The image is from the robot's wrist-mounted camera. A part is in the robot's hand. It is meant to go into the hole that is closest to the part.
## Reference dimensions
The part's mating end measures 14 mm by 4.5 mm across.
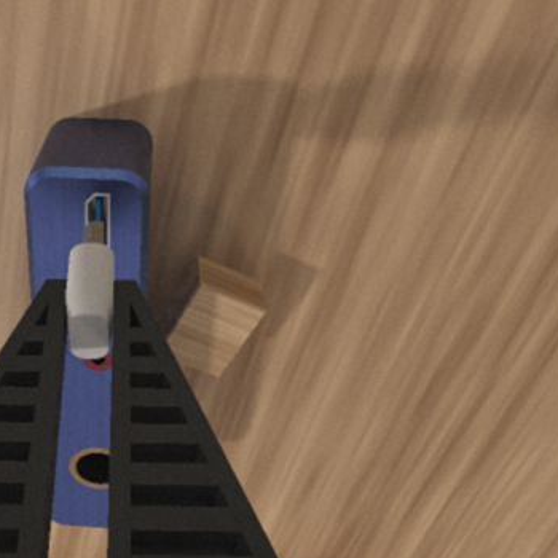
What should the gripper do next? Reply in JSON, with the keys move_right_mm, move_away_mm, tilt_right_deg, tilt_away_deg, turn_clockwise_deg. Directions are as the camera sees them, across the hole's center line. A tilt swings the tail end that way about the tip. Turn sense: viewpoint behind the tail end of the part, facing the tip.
{"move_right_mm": -0.2, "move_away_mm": 0.0, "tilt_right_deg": -6, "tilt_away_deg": -13, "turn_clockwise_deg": 0}
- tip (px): (94, 241)
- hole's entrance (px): (97, 221)
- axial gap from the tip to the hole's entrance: 10 mm
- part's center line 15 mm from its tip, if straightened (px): (87, 278)
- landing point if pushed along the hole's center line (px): (98, 221)
